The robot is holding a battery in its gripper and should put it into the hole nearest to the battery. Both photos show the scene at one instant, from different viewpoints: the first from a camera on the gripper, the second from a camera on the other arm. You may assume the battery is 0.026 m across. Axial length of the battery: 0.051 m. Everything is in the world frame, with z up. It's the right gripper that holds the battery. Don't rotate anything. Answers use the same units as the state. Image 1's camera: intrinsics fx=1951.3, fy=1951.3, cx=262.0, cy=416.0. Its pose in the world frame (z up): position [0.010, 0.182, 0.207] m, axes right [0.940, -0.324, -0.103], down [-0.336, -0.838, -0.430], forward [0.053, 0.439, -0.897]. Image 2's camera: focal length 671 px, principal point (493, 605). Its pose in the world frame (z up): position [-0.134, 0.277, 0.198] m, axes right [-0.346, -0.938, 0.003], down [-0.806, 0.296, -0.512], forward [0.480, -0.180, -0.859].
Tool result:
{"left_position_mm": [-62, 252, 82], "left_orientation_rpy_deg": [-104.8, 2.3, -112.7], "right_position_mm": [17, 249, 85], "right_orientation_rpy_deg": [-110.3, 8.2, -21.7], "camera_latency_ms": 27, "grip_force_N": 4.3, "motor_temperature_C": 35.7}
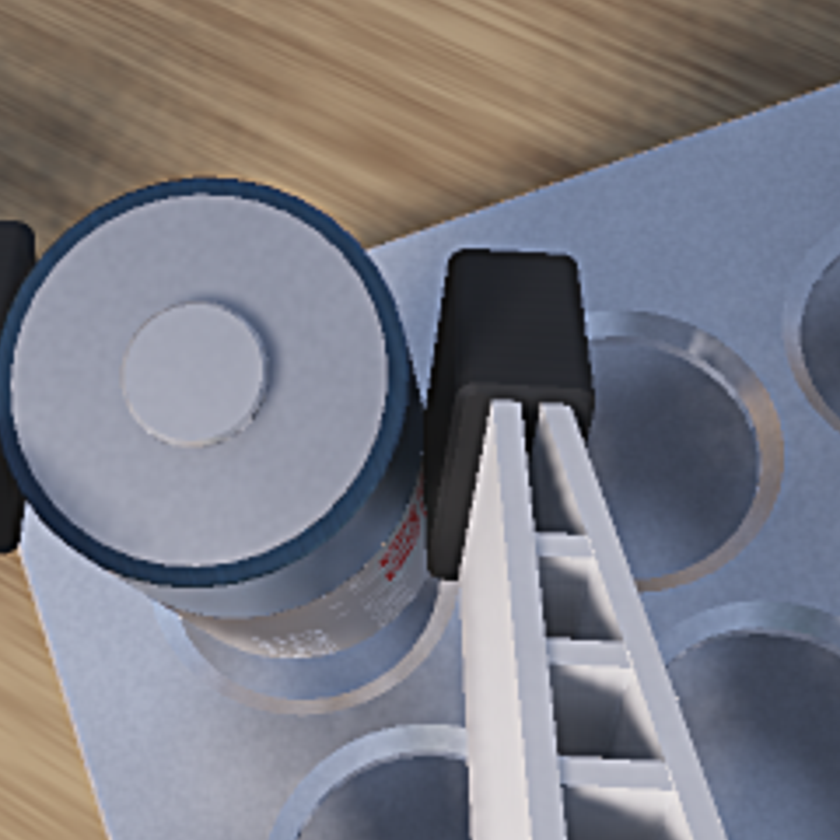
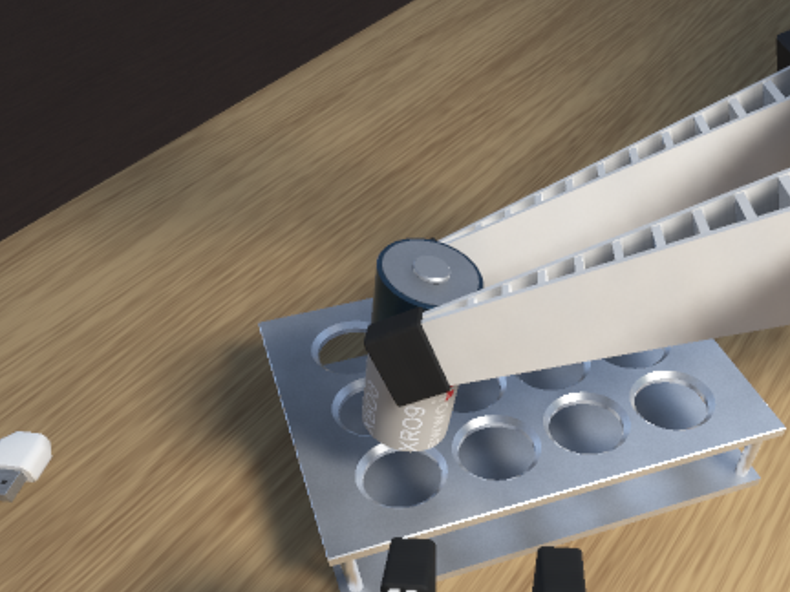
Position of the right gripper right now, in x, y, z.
[17, 249, 85]
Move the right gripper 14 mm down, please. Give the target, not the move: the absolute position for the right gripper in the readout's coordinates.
[17, 249, 71]
